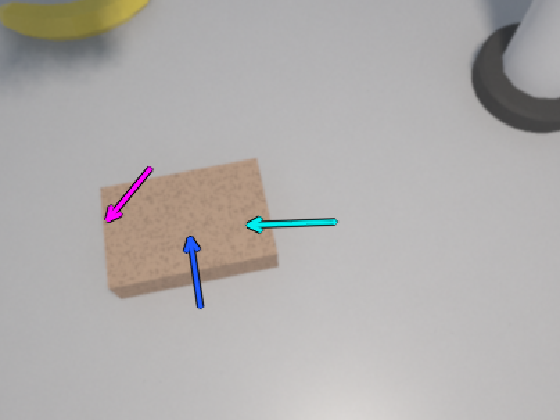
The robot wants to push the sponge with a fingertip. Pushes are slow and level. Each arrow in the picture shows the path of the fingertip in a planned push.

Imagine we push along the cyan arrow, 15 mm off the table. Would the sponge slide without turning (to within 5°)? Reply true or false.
true
